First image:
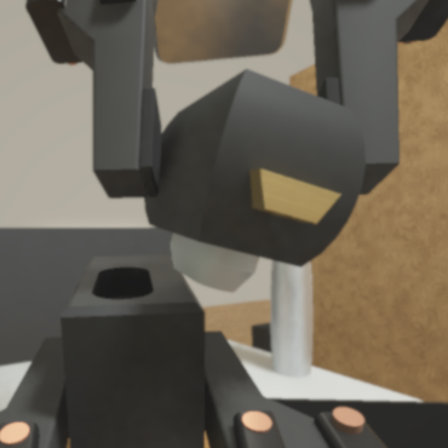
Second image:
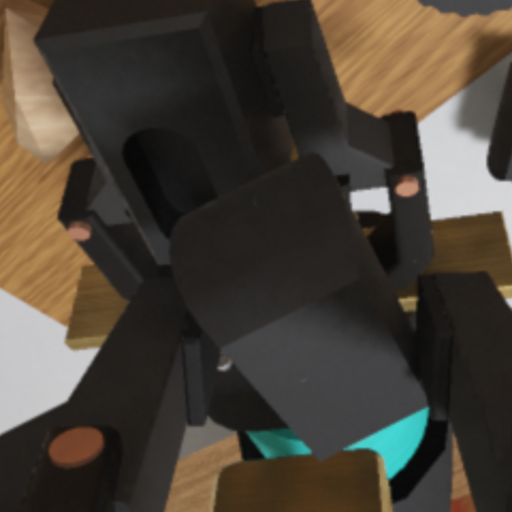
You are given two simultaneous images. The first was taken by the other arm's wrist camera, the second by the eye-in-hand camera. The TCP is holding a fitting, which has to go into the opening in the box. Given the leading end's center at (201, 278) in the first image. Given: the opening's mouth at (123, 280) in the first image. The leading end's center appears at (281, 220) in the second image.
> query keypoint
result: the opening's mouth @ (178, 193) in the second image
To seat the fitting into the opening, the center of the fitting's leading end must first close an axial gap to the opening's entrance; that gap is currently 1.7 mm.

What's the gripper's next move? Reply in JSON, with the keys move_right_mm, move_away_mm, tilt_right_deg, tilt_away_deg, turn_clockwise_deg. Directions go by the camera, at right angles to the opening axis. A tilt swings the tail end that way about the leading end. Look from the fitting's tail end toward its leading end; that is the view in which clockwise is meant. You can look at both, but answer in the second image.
{"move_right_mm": -17.0, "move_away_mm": -1.8, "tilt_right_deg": -14, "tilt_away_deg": 9, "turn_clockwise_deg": 10}
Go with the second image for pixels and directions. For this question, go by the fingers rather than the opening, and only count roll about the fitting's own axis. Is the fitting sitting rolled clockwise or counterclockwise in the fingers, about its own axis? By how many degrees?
22° counterclockwise
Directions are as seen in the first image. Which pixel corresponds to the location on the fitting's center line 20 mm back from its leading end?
(230, 176)
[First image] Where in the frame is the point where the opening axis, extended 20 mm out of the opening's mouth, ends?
(119, 183)
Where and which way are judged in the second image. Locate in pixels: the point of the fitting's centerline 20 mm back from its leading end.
(313, 310)
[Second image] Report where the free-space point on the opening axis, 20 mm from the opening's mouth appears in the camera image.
(157, 296)
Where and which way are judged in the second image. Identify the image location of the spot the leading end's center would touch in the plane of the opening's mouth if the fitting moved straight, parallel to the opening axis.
(282, 212)
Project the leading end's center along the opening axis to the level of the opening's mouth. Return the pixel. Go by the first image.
(201, 287)
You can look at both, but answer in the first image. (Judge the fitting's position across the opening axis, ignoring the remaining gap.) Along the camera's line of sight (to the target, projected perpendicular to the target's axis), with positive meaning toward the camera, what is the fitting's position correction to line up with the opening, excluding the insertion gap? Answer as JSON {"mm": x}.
{"mm": -6.5}
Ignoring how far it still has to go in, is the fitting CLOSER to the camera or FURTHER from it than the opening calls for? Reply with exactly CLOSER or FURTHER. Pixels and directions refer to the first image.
CLOSER
